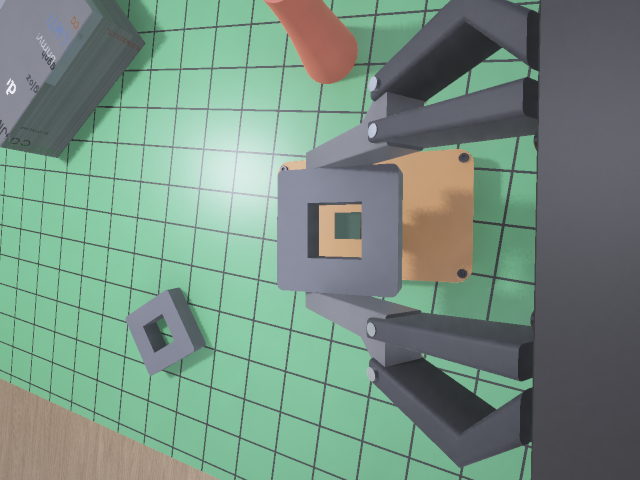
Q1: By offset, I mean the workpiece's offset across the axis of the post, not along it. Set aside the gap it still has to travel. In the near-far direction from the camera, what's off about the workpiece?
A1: It's too far from the camera.
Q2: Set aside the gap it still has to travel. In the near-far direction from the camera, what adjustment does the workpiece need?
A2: Move it nearer the camera.
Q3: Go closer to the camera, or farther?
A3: Closer.
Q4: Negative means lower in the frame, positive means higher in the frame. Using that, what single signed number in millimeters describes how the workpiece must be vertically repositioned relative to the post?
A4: +2.5 mm
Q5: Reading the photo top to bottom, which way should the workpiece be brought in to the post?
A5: Toward the top
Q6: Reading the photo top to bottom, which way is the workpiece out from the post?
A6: Toward the bottom
